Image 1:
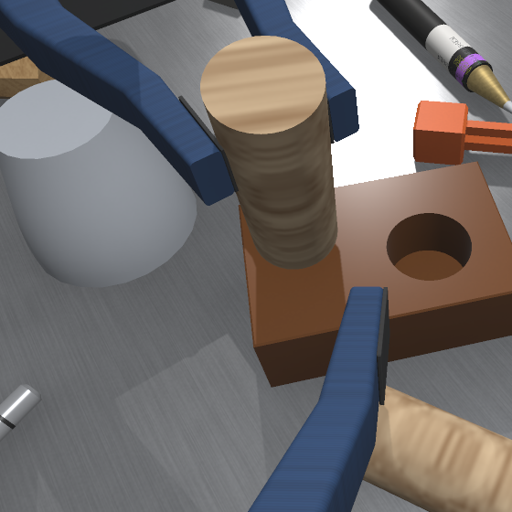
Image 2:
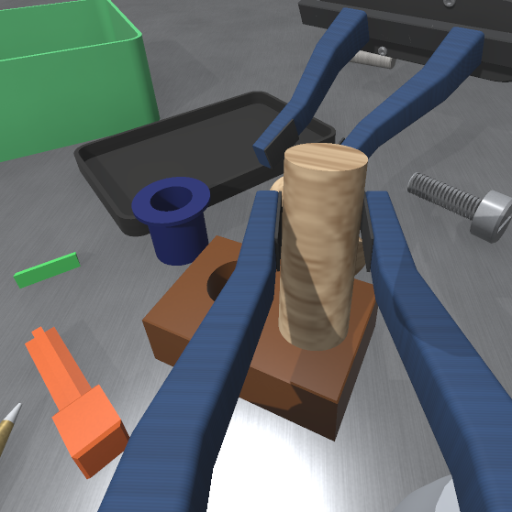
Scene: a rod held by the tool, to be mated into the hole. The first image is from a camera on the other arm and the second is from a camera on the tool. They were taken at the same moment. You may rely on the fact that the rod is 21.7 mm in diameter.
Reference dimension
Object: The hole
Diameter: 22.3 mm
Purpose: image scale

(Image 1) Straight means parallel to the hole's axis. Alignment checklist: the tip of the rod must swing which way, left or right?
right

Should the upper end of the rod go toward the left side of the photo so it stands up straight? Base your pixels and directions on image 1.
Yes

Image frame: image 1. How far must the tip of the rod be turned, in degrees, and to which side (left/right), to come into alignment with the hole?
3 degrees, right

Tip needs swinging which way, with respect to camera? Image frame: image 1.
Toward the camera.

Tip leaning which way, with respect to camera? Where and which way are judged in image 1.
Away from the camera.

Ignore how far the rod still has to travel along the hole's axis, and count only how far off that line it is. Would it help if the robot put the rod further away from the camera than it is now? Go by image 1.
No

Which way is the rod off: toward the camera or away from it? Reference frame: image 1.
Away from the camera, 6 mm.

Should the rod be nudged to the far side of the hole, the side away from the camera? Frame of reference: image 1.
No

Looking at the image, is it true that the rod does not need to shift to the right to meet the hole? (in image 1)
No

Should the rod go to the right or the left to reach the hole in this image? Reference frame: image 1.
The right

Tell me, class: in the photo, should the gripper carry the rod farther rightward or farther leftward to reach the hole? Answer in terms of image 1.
It should carry it farther rightward.
